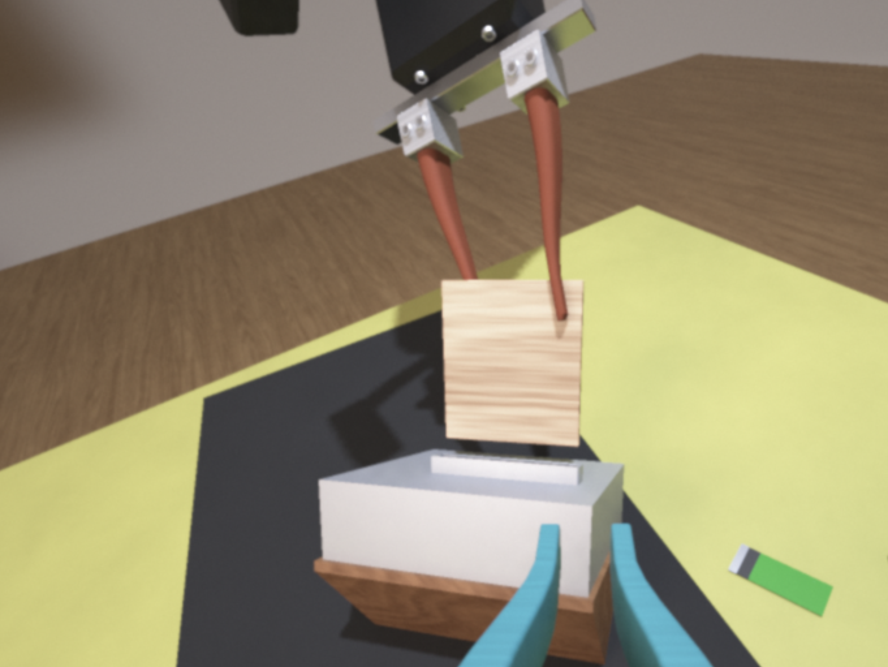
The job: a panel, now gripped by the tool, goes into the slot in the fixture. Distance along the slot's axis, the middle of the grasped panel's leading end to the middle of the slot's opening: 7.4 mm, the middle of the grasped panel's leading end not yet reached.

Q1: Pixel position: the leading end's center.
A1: (511, 441)
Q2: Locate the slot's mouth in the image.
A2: (505, 459)
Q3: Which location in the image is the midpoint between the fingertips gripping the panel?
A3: (522, 331)
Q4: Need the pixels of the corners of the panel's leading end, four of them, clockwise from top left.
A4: (446, 437), (450, 436), (579, 444), (577, 446)
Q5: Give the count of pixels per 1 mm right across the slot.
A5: 2.3
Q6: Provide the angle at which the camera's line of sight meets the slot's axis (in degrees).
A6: 80
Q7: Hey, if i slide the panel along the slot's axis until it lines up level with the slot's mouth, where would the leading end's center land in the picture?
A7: (511, 457)
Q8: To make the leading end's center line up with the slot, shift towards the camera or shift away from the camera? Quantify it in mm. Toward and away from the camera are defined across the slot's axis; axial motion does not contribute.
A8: Unclear from this view: probably between 14 mm towards and 0 mm. I'd look again from closer, or from another side.
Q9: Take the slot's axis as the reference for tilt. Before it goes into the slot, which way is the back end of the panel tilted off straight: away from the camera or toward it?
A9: The back end is tilted 3° toward the camera.
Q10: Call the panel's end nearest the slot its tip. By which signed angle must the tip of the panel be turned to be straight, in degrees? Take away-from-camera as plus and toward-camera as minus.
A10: -3°
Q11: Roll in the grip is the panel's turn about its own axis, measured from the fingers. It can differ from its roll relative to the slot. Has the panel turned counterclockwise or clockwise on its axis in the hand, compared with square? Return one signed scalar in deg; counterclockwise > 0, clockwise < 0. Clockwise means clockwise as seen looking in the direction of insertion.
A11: 13
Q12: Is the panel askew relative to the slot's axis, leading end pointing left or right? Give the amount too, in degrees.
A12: 1° right
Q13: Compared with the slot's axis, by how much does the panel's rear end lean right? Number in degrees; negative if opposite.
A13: -1
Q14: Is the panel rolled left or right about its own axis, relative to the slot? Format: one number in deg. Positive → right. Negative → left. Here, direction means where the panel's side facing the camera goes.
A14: 2
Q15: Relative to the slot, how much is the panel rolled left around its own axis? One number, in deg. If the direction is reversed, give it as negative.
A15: -2
